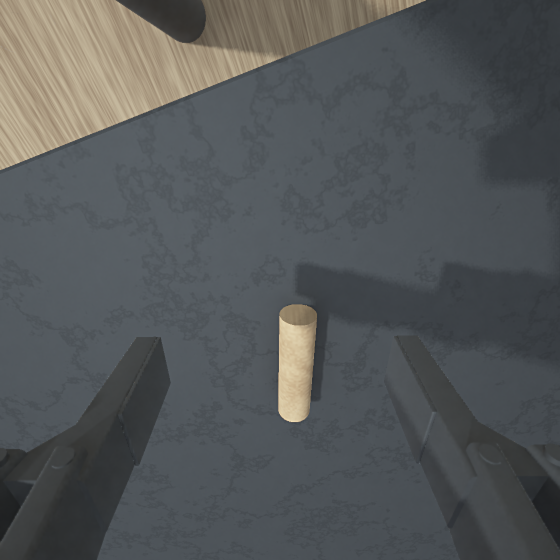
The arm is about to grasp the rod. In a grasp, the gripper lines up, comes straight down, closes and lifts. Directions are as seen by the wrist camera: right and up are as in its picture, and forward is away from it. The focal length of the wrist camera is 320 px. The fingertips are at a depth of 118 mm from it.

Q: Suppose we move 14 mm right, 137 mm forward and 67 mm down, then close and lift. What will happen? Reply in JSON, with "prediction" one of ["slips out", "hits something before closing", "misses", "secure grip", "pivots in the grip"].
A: {"prediction": "secure grip"}
